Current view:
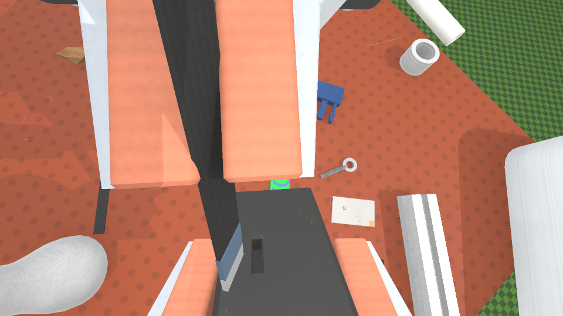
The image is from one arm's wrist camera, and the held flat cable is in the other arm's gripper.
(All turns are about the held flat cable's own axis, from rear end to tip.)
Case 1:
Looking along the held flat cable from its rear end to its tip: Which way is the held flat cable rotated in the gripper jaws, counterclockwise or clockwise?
Clockwise
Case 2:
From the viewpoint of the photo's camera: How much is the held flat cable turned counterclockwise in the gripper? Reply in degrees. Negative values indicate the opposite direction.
-20
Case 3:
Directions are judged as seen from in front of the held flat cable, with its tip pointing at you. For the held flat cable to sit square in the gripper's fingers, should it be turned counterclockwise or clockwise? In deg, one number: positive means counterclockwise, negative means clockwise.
-20
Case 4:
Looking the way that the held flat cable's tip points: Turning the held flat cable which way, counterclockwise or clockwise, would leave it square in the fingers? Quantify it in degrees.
Counterclockwise, 20°
